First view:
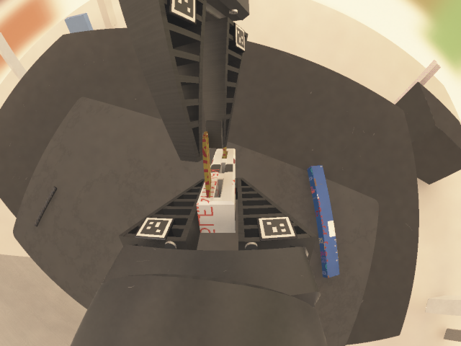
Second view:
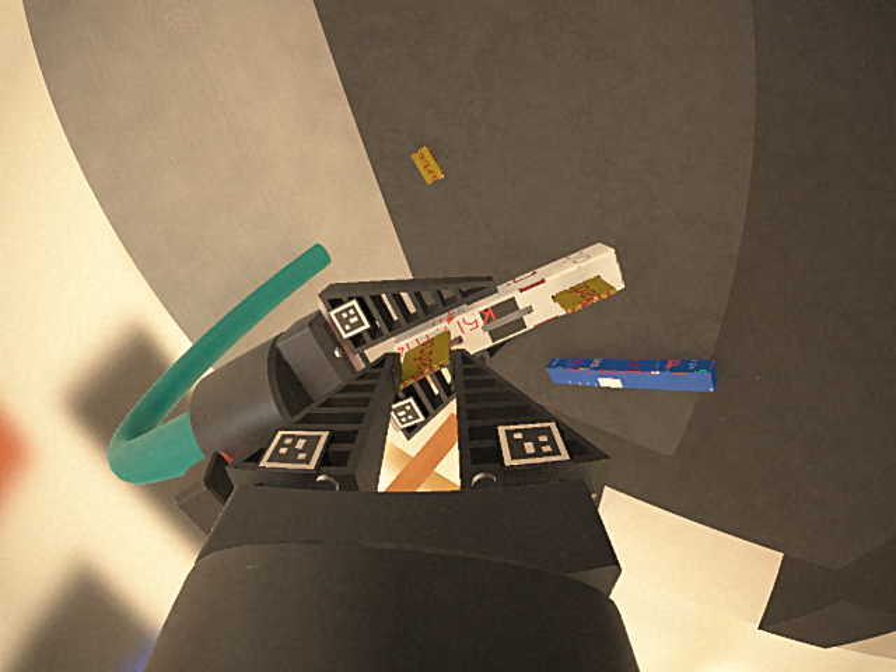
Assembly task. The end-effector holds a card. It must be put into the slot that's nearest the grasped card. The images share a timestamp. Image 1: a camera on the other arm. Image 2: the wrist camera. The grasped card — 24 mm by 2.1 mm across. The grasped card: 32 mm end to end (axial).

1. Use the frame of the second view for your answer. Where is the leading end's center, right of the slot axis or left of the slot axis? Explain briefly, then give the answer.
Leading end at (427, 342), slot at (438, 349)
Gap along the axis ≈ 0.4 mm
Pushed straight in, it lands at (427, 342)
Its miss has a component of 11.1 px left
Scale that way ≈ 2.12 px/mm
Offset = 11.1 / 2.12 = 5.2 mm
Answer: left
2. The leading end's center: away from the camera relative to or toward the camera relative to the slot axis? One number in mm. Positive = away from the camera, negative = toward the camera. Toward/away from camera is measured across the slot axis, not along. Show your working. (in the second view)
The second view: leading end at (427, 342), slot at (438, 349)
The first view: leading end at (209, 188), slot at (218, 186)
Let g be the gap along the axis, d the offset away from the second view's camera, and s the offset to the right in the second view
s ≈ -5.3 mm
In the second view it looks -3.0 mm out along the axis: 0.41 g + 0.91 d + 0.03 s = -3.0
In the first view it looks -0.6 mm out along the axis: 0.91 g - 0.25 d + 0.34 s = -0.6
Solving: g = 0.4 mm, d = -3.3 mm
Answer: -3.3
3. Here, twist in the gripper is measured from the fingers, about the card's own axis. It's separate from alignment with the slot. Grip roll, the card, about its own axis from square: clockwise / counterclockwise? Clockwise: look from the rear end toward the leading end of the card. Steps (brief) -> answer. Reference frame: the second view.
Across its leading end, its midline runs from (406, 354) to (449, 330)
Square in the fingers, that would run from (402, 343) to (452, 341)
So it's rolled about 27° counterclockwise
Answer: counterclockwise
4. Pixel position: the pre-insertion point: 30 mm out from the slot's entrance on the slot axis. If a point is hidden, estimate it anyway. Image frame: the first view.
(215, 137)
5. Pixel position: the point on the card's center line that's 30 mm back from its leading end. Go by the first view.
(205, 138)
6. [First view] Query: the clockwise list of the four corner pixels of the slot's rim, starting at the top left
(217, 178), (223, 178), (220, 196), (213, 196)
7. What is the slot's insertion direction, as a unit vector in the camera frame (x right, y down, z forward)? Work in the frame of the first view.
[0.02, 0.93, 0.36]
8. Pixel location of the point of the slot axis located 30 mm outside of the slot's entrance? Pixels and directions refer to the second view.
(436, 380)
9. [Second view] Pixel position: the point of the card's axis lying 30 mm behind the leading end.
(424, 372)
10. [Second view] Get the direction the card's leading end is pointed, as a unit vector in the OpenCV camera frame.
[-0.04, -0.37, 0.93]
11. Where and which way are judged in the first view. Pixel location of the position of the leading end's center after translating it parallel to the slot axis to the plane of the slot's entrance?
(209, 189)
